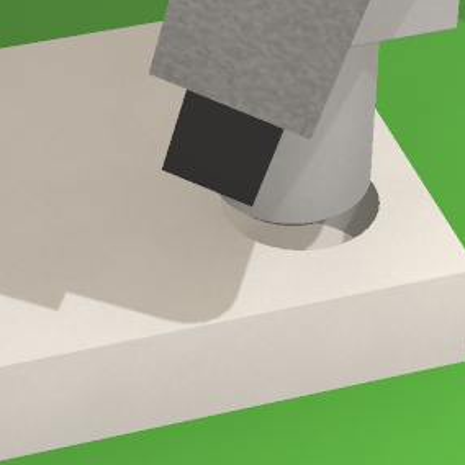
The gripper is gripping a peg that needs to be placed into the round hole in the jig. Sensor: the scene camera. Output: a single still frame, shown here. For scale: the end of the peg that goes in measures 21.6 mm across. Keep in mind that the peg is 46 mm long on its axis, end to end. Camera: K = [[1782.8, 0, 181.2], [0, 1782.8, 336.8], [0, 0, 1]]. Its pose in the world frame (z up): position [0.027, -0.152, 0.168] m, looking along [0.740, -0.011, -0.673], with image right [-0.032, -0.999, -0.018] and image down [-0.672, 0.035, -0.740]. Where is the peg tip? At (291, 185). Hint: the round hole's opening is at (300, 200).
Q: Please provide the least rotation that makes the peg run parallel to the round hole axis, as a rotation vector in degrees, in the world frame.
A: [0, 0, 0]
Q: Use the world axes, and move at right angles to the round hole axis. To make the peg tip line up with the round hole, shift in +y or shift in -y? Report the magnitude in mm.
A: -y, 1 mm
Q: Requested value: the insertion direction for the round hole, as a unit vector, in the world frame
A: [0.00, 0.00, -1.00]
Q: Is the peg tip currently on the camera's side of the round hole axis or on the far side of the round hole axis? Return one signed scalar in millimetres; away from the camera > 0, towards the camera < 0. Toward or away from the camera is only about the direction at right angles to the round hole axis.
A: 1
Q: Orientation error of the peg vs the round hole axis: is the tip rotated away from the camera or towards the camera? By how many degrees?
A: 0.0 degrees
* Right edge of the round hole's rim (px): (379, 202)
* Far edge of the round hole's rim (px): (301, 153)
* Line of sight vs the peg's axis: 52.6 degrees
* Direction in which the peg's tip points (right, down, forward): [0.02, 0.74, 0.67]
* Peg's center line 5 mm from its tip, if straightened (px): (291, 156)
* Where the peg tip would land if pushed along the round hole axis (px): (290, 196)
